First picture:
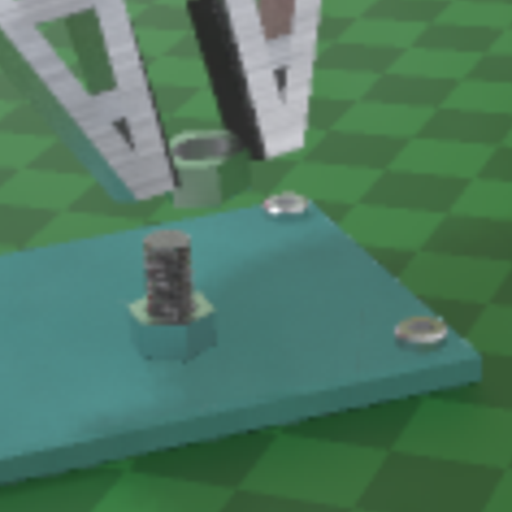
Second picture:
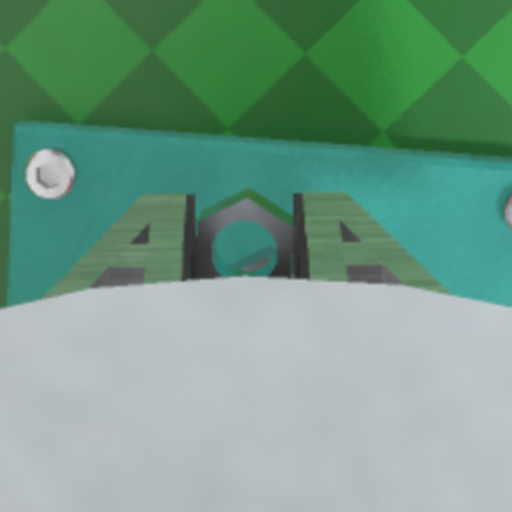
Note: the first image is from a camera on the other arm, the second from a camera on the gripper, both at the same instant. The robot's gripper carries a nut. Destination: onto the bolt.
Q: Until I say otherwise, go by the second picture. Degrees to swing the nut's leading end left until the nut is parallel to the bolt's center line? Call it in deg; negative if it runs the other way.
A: -3
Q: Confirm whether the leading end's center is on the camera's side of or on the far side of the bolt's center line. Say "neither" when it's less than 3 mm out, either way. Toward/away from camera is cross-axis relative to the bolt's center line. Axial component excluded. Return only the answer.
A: Camera's side
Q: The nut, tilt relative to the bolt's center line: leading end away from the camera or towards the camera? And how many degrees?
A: 2° away
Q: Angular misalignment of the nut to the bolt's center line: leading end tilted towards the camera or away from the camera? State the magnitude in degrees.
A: 2° away
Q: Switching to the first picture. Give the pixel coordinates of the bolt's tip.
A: (166, 238)
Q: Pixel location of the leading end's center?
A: (205, 188)
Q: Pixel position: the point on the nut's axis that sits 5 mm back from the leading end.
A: (200, 149)
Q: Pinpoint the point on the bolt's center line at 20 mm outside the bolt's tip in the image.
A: (156, 86)
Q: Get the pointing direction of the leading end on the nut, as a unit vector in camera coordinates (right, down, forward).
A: [0.14, 0.89, 0.43]
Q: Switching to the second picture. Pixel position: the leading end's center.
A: (246, 239)
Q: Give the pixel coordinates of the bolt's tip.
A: (257, 329)
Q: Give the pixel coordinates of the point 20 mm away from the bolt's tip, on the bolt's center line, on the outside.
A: (238, 402)
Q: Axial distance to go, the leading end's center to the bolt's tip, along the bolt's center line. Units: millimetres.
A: 11.7 mm
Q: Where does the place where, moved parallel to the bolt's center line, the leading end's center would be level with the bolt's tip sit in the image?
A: (257, 209)
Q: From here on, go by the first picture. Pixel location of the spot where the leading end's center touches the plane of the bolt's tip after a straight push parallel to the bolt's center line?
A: (210, 279)
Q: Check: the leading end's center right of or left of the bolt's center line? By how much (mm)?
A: 5.0 mm right
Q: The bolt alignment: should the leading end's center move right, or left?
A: Left
